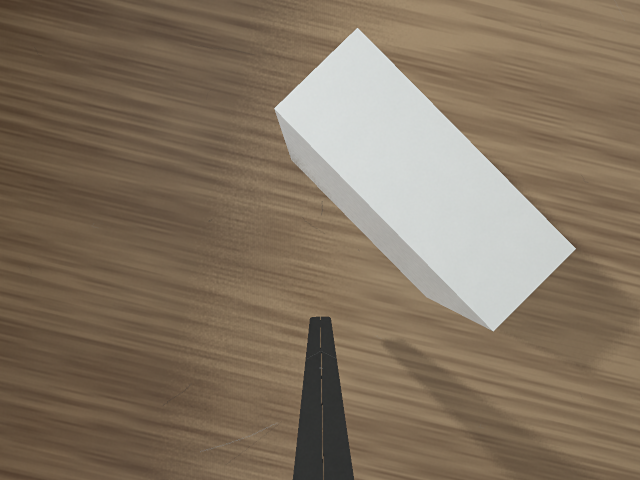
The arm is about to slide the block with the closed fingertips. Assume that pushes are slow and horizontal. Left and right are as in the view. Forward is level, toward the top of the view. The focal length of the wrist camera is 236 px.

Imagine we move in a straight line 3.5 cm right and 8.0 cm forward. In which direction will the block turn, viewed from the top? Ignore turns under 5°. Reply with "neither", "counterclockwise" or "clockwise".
clockwise
